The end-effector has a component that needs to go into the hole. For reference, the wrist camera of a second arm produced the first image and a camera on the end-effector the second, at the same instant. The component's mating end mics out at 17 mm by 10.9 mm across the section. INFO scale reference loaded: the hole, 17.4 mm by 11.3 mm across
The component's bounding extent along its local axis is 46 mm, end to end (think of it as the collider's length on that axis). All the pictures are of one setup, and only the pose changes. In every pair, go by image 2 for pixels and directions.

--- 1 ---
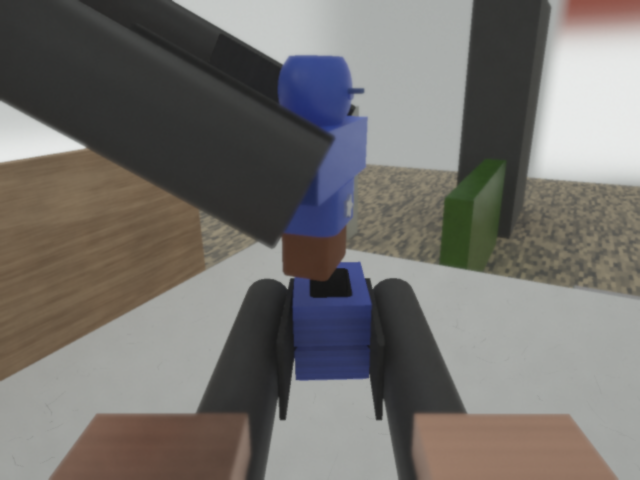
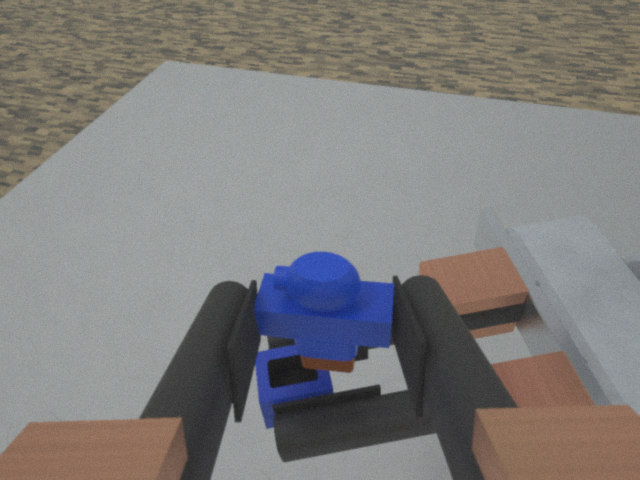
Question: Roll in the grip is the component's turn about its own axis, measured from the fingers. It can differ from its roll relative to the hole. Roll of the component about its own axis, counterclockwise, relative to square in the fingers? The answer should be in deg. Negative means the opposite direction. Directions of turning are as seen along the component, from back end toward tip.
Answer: -10
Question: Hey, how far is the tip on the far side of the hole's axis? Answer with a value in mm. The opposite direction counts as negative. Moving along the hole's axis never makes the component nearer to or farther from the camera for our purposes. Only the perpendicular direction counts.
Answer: -2.7
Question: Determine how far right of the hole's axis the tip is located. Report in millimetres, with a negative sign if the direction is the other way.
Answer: 13.3
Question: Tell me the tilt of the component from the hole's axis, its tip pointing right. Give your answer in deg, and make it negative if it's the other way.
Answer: 2
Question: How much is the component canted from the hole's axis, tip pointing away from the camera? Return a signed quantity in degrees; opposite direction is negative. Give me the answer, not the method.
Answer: -1
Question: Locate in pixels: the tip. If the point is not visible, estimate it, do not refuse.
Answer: [329, 356]
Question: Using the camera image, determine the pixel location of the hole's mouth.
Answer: [292, 369]

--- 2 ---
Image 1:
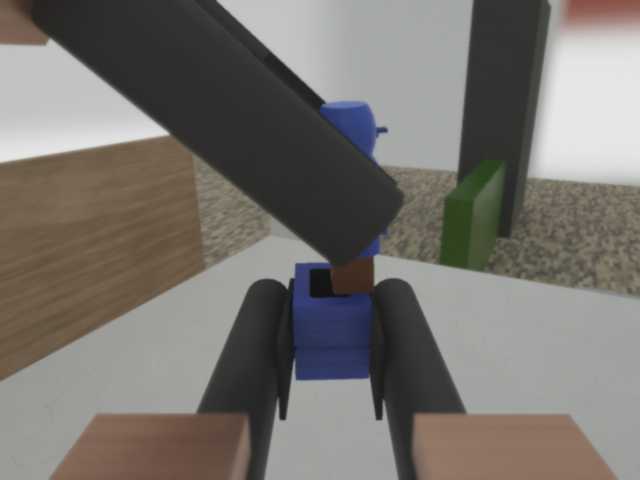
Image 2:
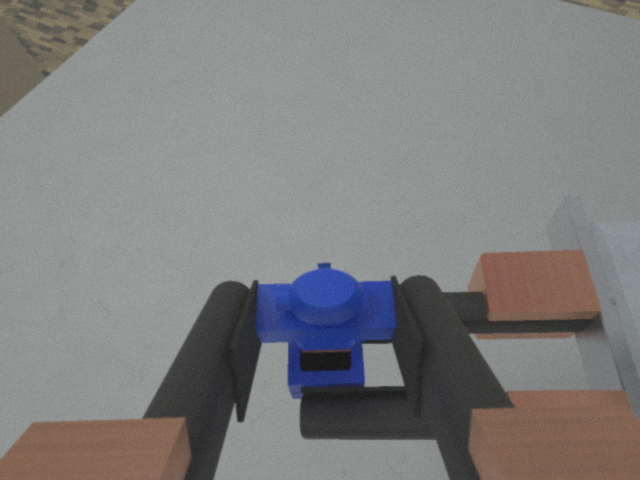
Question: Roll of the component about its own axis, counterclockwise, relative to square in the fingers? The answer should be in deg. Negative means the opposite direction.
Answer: 0
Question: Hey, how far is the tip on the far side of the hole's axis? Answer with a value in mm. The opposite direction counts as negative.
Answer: 5.9
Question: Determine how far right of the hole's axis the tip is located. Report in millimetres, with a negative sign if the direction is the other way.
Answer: 0.3
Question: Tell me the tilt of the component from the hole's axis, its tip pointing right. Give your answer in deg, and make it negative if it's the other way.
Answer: 0
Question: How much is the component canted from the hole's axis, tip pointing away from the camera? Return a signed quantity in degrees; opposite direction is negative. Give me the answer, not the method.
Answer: 3
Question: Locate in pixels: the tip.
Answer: [325, 337]
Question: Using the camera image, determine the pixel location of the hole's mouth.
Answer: [325, 354]

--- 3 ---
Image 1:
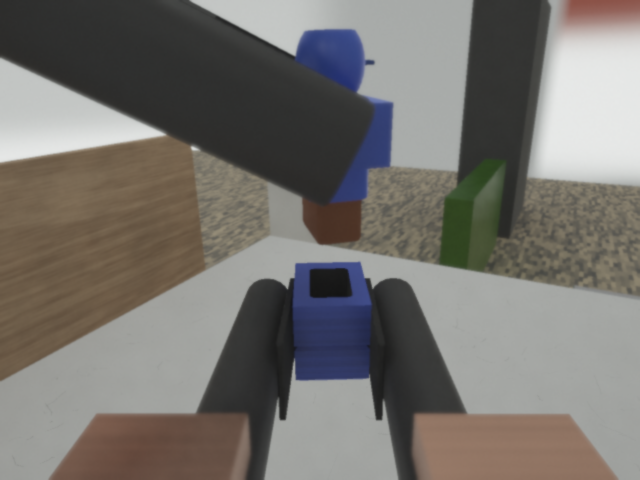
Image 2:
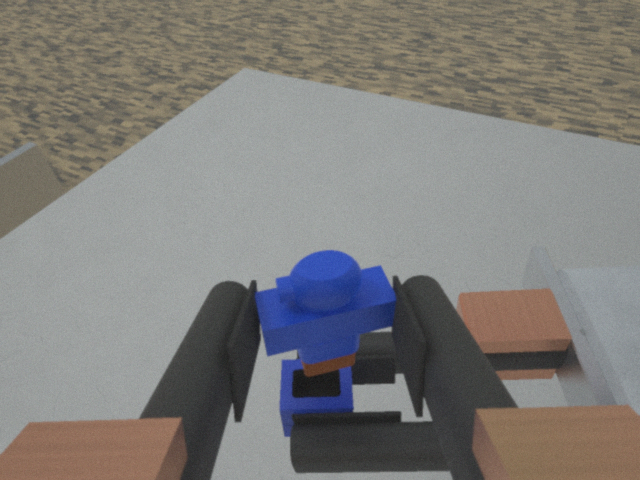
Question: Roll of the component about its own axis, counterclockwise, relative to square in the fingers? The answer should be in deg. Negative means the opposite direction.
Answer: 14
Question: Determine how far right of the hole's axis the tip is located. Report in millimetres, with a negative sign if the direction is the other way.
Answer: 4.0
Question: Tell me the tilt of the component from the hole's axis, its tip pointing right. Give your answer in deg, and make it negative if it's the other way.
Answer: 0
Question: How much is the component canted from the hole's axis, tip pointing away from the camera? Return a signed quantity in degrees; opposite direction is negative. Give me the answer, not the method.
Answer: 0
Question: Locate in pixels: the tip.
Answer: [326, 357]
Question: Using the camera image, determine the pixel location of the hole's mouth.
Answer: [316, 382]

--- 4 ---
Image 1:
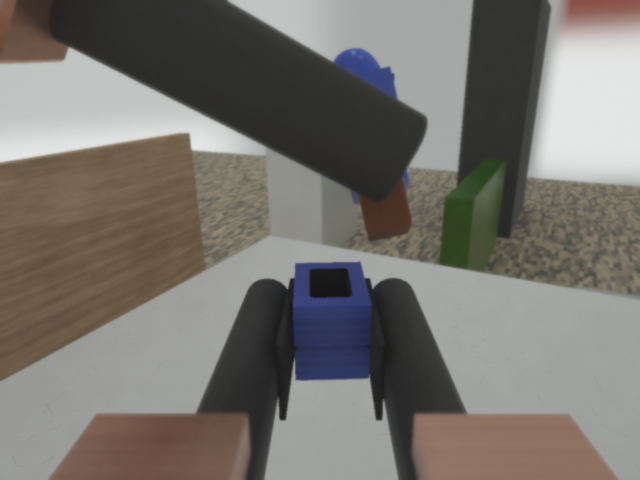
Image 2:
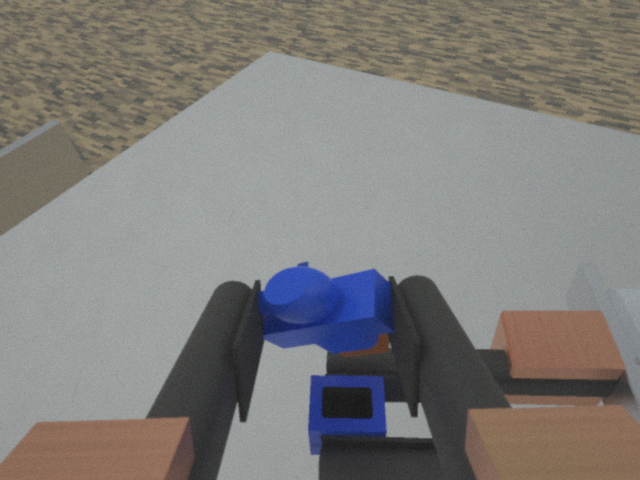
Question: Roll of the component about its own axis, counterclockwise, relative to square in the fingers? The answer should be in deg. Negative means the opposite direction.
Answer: -6
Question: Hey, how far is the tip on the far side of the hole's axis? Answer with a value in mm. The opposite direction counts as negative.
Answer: 14.9
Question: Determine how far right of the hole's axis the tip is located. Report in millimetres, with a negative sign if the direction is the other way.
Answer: 5.4
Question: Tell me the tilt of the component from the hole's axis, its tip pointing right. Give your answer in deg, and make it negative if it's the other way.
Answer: 30
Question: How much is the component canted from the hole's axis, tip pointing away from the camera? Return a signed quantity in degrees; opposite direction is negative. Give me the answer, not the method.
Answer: 14
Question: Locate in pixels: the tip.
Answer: [367, 339]
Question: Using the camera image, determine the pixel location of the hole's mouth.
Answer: [347, 402]
